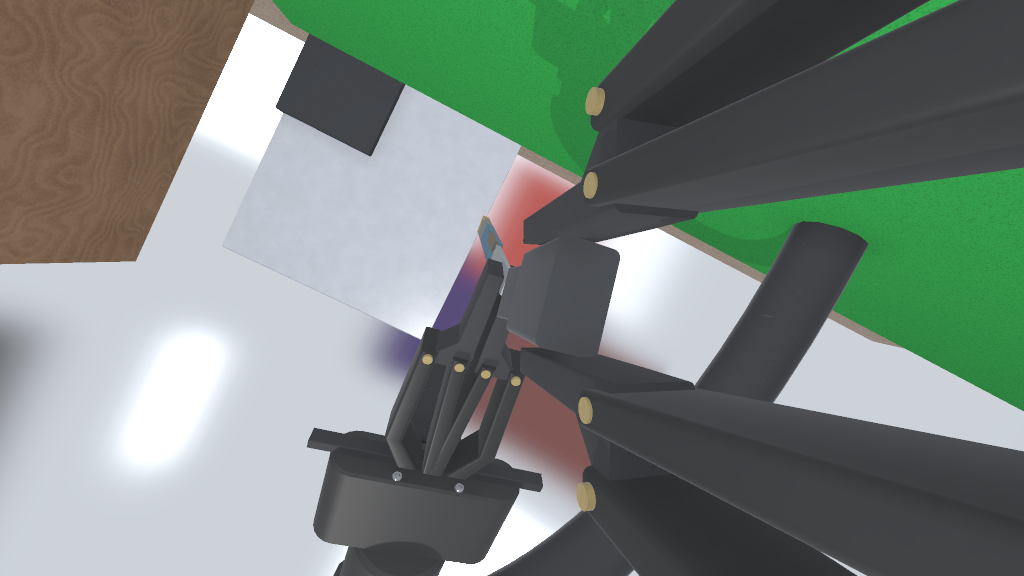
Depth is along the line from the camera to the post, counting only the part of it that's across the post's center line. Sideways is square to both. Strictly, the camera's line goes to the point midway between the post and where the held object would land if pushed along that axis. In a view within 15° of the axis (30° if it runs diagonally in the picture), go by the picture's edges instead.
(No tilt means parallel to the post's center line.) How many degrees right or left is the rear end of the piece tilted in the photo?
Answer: 15° right.

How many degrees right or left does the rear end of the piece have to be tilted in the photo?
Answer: 15° left.

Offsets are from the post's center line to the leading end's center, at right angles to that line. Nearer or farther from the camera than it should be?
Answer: nearer

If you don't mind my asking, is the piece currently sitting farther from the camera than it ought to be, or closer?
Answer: closer

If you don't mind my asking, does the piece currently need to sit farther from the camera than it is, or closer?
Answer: farther

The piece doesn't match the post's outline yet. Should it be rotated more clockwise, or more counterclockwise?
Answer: It should be rotated more clockwise.

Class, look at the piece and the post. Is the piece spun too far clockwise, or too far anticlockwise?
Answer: anticlockwise

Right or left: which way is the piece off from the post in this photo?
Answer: It's off to the right.

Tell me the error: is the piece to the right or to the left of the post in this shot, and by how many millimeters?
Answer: To the right, 2 millimeters

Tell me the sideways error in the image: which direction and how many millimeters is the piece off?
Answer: Right, 2 mm

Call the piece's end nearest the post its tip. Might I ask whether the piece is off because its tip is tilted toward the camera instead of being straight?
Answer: No

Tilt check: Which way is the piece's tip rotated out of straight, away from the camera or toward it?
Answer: The tip is rotated 13° away from the camera.

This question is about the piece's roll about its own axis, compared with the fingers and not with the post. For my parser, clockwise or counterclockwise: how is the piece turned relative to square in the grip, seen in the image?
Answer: clockwise

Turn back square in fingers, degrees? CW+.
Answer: -13°

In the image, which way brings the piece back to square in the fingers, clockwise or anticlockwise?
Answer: anticlockwise
